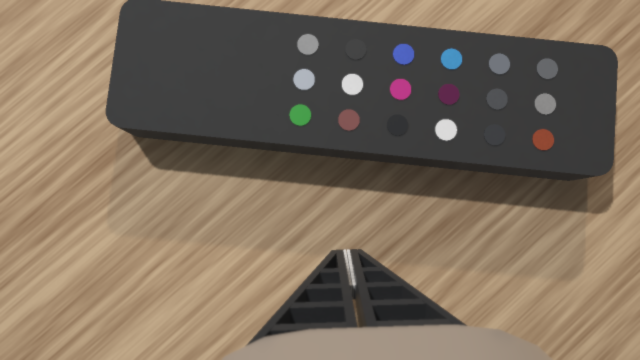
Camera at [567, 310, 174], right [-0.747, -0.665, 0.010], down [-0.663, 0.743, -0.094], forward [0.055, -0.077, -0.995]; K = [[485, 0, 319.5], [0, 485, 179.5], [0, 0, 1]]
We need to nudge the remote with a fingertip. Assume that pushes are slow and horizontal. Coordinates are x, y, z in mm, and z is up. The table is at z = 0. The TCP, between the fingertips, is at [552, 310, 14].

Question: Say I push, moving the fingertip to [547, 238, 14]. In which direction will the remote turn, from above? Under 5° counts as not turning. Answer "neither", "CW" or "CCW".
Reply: CCW

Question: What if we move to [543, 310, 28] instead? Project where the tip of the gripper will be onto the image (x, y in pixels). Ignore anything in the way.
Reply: [373, 280]

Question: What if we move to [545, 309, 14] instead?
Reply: [364, 269]
